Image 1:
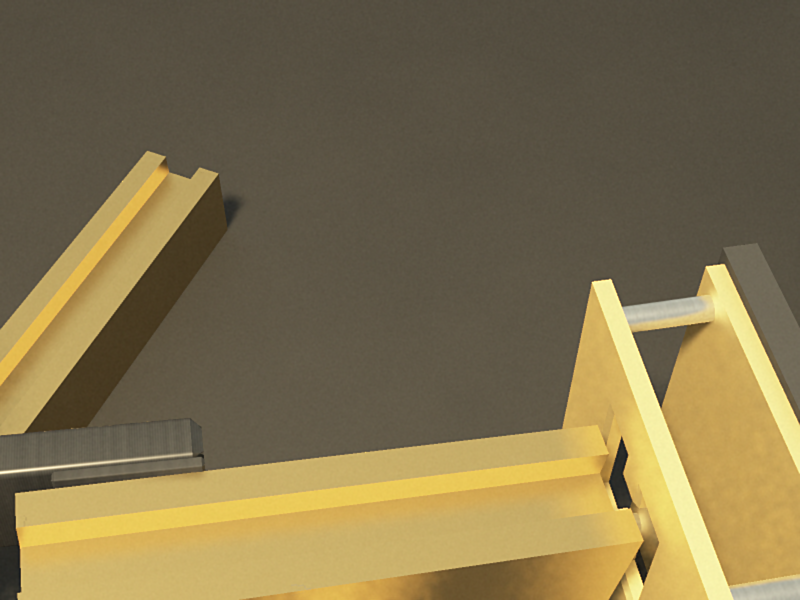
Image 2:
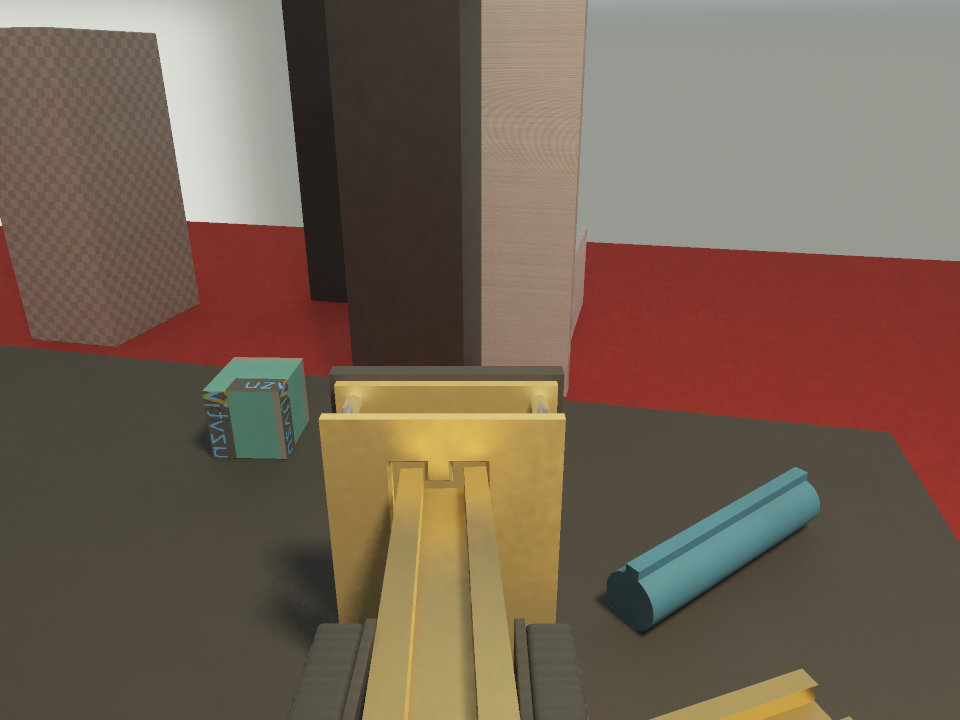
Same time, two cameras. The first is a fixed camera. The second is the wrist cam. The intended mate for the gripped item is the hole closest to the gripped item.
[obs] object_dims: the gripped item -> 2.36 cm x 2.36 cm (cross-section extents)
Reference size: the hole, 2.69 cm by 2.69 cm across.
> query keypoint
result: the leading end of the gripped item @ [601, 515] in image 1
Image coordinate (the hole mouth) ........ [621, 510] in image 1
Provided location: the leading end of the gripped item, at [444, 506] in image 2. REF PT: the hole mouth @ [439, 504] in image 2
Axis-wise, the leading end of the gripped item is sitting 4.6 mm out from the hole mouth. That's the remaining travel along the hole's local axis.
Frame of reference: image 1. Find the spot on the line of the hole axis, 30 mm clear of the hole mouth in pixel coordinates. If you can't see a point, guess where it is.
[461, 535]
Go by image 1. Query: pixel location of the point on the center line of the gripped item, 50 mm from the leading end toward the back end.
[331, 552]
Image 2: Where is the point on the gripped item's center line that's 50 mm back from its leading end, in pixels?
[443, 613]
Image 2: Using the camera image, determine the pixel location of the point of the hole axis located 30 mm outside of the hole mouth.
[432, 573]
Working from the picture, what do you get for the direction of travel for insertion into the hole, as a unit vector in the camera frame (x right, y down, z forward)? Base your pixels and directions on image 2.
[0.00, -0.39, 0.92]
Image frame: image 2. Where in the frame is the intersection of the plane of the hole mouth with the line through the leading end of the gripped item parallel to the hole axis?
[445, 497]
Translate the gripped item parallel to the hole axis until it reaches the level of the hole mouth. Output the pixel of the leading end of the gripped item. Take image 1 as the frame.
[625, 511]
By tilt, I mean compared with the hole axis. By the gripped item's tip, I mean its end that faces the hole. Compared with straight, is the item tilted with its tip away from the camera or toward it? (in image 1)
It's tilted with its tip away from the camera.
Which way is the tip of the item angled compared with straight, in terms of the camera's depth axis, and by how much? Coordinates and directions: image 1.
Away from the camera, 8°
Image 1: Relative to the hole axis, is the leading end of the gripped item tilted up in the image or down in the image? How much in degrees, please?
Down, 1°
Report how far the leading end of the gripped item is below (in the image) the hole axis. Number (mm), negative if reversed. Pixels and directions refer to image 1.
0.4
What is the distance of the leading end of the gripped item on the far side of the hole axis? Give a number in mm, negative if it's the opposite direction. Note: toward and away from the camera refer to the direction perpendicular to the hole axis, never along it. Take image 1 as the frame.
-2.9
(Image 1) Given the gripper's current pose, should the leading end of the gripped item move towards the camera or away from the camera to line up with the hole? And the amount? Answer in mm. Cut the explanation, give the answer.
Away, 2.9 mm
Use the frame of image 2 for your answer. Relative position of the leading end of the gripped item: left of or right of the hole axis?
Right
